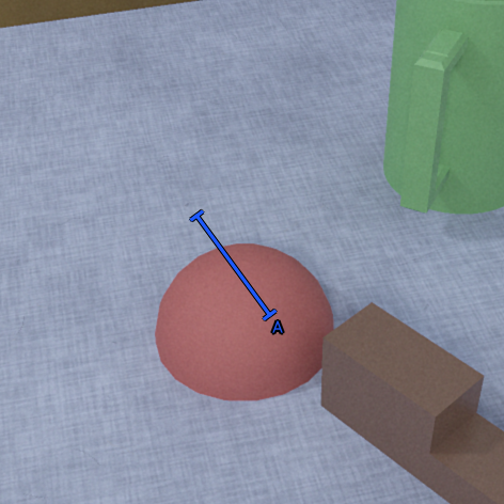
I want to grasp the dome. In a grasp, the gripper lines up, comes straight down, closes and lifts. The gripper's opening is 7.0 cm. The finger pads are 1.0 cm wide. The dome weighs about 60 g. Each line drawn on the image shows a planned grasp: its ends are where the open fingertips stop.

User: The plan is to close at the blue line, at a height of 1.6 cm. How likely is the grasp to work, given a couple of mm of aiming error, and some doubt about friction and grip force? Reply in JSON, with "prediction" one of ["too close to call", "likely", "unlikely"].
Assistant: {"prediction": "unlikely"}
